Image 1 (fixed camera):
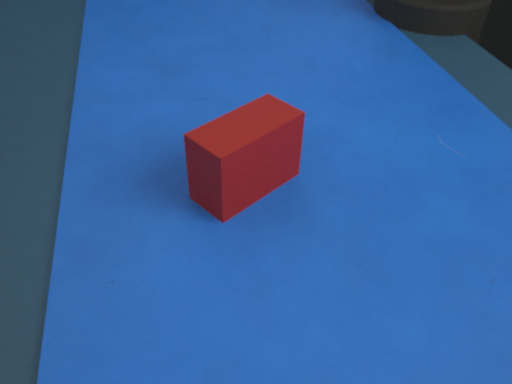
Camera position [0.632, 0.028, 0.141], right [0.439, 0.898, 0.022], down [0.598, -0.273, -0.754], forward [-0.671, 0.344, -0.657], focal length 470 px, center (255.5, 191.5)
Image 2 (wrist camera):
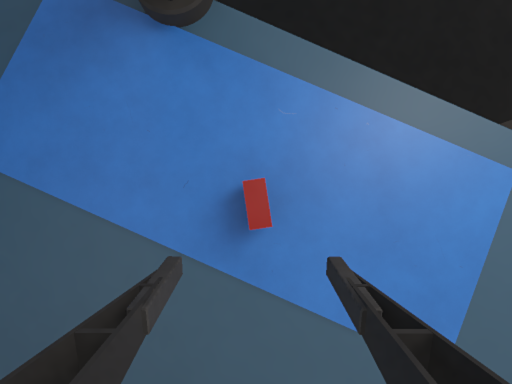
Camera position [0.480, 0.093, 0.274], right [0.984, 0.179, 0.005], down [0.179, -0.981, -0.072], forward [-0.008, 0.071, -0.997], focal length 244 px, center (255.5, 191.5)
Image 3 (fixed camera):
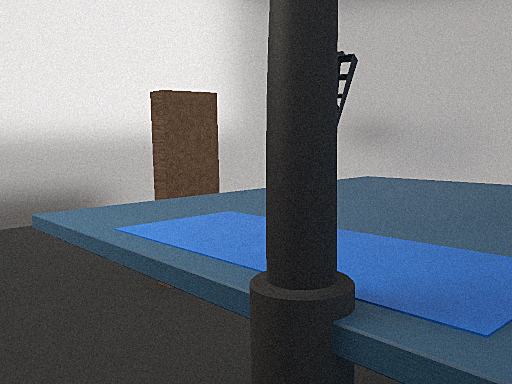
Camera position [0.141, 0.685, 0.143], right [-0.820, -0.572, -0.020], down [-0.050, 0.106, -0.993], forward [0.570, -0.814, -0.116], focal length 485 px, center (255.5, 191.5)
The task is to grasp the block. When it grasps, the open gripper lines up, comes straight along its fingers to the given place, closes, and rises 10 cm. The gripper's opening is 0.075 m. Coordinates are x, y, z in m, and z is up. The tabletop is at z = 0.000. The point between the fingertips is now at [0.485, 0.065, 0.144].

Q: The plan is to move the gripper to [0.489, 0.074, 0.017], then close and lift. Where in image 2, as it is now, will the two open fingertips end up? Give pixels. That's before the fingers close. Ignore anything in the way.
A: [223, 229] and [295, 229]

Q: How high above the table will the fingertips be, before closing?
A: 0.017 m

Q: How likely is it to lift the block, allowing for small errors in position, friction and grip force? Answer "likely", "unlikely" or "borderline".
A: borderline
